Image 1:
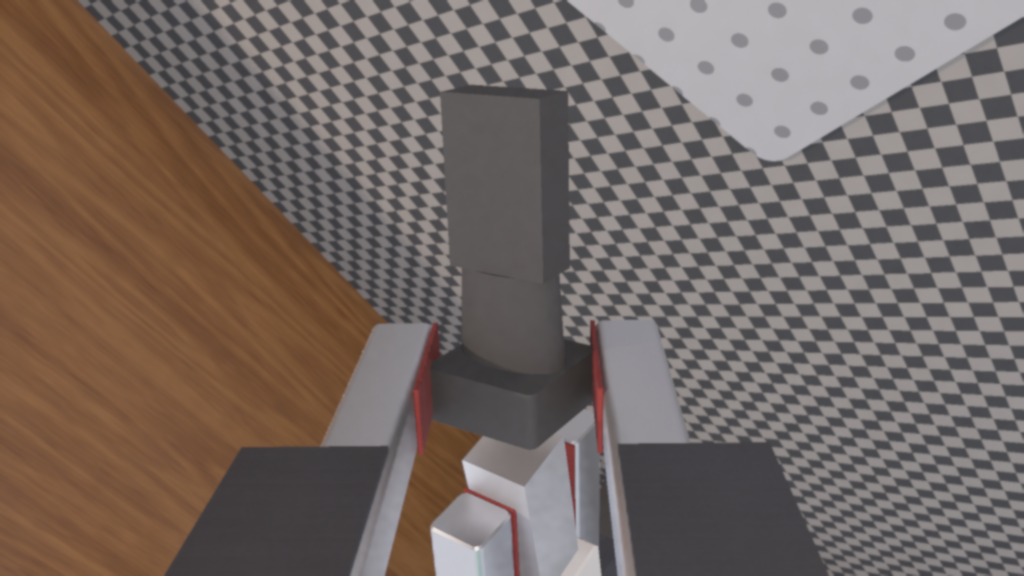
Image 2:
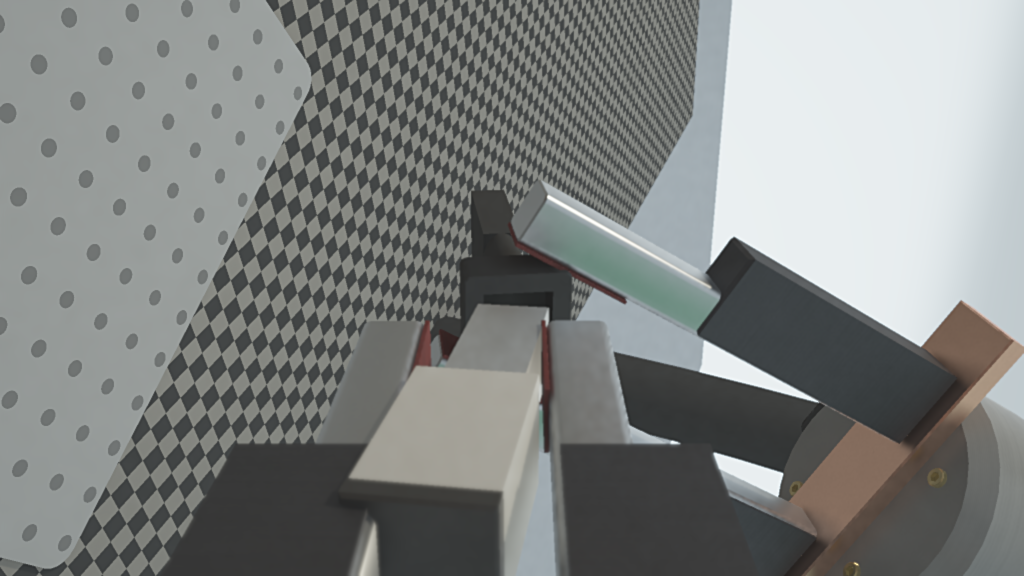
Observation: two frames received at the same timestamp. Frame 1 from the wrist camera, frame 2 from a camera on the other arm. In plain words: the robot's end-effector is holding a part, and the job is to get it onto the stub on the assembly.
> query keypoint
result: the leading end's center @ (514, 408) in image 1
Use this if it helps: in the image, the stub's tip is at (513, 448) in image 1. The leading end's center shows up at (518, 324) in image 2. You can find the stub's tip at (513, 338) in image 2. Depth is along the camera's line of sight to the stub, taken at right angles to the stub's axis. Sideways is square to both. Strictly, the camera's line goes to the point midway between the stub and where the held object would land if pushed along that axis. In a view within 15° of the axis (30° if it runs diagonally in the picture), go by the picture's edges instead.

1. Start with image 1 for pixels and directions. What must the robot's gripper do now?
Swing the part's tail end 7 degrees to the left and 16 degrees nearer to the camera, pivoting on its leading end. Move the part 1.6 mm to the left. Then push it straight on.

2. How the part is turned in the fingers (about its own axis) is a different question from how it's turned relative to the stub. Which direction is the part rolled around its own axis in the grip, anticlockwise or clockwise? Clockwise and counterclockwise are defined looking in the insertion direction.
clockwise
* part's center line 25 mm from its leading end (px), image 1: (510, 289)
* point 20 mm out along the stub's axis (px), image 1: (500, 376)
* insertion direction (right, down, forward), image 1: [0.12, 0.79, 0.61]
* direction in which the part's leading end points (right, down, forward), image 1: [0.03, 0.94, 0.35]
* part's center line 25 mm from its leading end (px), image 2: (504, 278)
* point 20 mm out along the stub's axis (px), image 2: (526, 304)
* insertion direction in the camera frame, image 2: [-0.16, 0.35, -0.92]
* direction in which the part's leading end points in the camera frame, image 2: [0.14, 0.43, -0.89]
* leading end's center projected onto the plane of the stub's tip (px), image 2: (509, 344)
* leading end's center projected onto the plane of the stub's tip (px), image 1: (520, 448)
